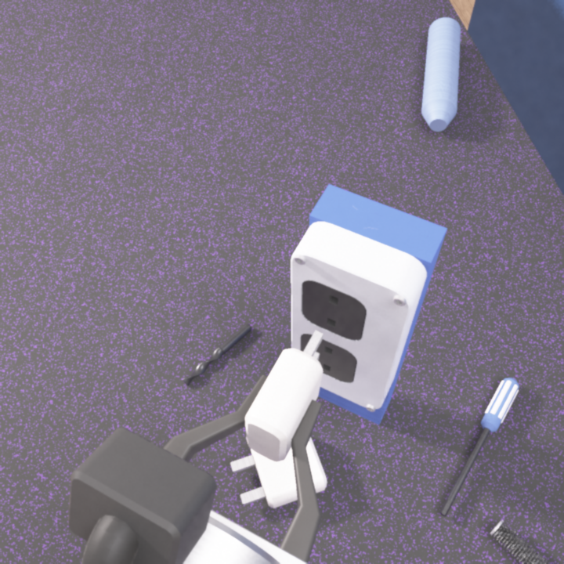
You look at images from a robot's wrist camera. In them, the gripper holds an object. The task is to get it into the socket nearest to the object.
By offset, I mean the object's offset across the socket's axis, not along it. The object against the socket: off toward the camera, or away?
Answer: away

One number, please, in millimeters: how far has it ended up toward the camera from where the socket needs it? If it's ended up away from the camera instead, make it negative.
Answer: -7 mm
